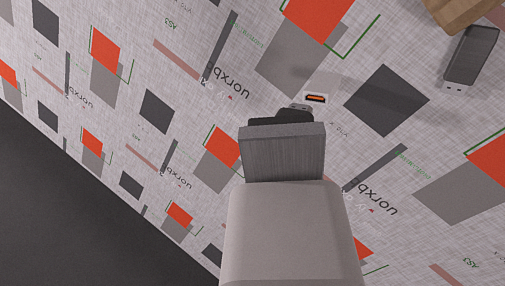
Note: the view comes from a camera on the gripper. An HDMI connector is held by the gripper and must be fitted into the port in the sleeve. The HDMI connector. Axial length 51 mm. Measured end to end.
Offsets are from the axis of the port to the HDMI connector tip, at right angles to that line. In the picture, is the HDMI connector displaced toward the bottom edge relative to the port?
No

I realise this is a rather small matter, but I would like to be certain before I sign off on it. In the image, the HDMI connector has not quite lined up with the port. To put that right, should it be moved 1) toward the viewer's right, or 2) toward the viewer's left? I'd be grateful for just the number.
2

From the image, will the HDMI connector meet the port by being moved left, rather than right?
Yes

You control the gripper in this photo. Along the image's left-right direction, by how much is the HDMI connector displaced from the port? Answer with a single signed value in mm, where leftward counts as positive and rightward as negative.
-1.9 mm
